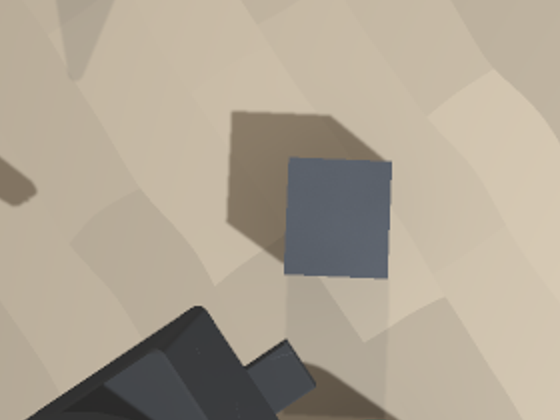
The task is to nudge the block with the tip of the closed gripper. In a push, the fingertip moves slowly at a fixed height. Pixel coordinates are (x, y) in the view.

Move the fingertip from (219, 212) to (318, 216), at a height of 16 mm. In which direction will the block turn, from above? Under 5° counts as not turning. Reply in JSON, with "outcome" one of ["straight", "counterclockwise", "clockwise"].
{"outcome": "straight"}
